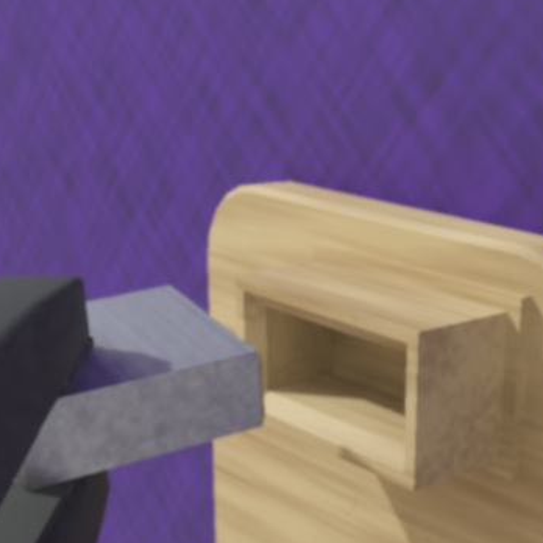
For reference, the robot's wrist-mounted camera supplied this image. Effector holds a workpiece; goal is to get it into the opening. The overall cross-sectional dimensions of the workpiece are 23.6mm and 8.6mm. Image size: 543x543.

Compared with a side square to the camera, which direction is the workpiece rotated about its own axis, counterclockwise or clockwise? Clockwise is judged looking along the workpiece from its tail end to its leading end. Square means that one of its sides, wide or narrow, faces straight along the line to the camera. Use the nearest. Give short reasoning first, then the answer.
Across its leading end, its midline runs from (217, 321) to (222, 378)
Square to the camera, that would run from (212, 319) to (227, 380)
So it's rolled about 24° clockwise
Answer: clockwise
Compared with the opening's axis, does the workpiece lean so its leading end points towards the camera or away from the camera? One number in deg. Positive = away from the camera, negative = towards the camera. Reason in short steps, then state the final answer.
Leading end at (220, 350)
10 mm back along its center line: (133, 370)
If it were straight, that would be at (140, 367)
The difference has a component of 10.0 px away from the camera
At about 4.66 px/mm, that's 10.0 / 4.66 = 2.1 mm
Its tail end leans asin(2.1 / 10) = 12° that way, so its leading end points towards the camera
Answer: -12
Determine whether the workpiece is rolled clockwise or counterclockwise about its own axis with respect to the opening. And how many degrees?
clockwise, 4 deg
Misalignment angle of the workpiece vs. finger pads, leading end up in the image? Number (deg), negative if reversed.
0
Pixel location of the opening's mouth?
(319, 376)
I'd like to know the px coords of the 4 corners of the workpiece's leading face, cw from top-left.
(179, 292), (261, 353), (265, 414), (184, 347)
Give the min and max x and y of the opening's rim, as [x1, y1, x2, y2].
[253, 308, 394, 451]
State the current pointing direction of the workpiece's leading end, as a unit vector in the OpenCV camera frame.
[0.84, -0.23, 0.50]
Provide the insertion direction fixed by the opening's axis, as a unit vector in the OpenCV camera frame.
[0.71, -0.19, 0.67]
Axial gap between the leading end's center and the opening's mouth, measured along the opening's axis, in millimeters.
13.1 mm
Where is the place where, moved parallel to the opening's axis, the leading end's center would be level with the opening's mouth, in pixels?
(312, 330)
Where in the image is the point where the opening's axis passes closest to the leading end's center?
(227, 399)
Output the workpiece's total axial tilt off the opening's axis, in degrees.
12 deg
